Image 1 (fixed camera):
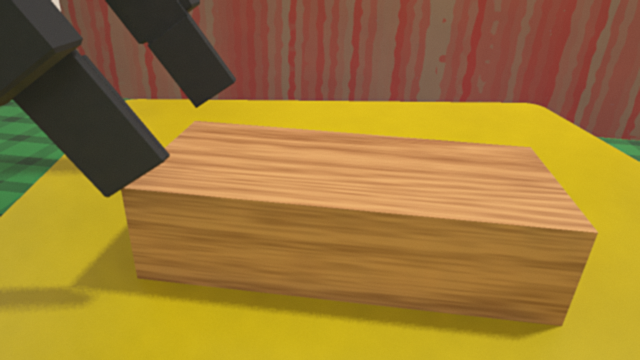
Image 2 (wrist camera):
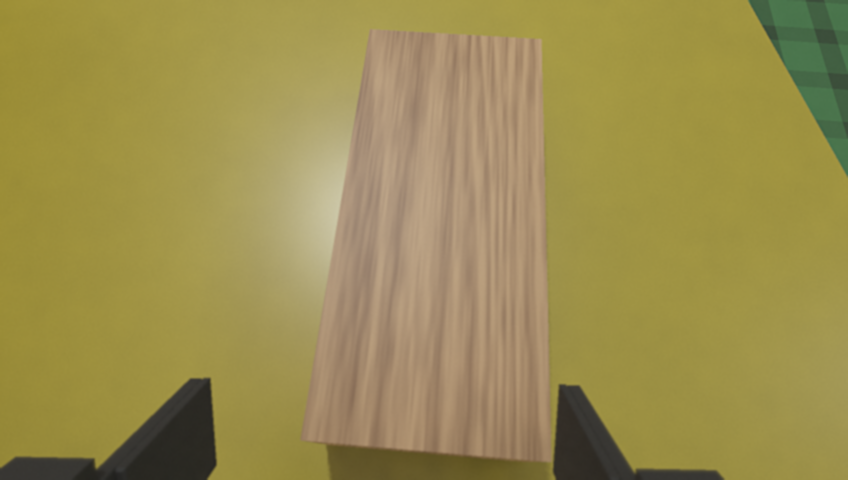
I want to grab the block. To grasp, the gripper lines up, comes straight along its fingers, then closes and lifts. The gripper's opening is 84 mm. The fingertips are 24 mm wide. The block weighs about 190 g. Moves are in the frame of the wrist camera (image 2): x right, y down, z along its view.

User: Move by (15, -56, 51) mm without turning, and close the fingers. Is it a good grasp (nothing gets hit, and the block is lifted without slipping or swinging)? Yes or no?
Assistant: Yes
